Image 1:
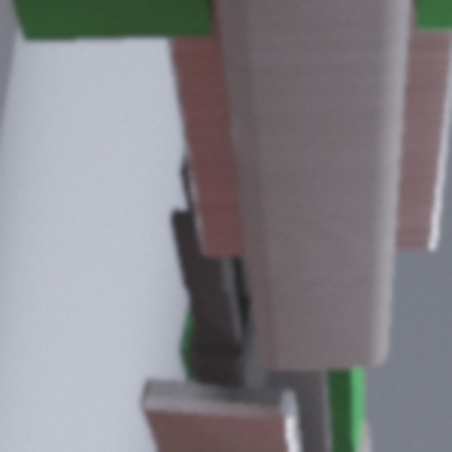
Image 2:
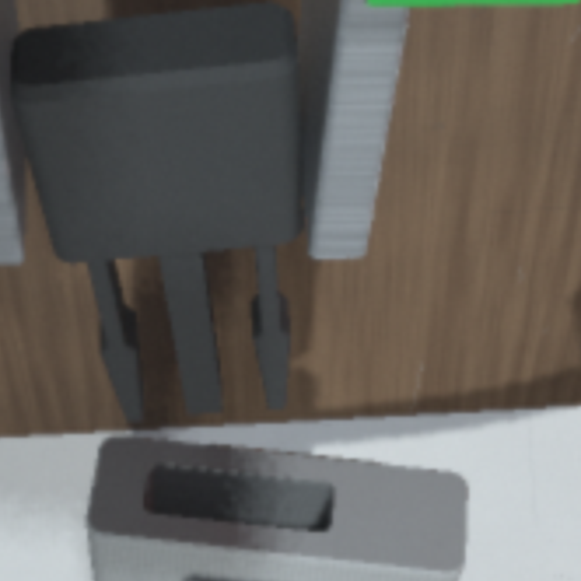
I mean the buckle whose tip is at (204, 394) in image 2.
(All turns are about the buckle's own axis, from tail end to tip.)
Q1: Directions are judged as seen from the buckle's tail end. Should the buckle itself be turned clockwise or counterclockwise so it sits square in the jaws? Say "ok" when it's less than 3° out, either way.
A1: ok
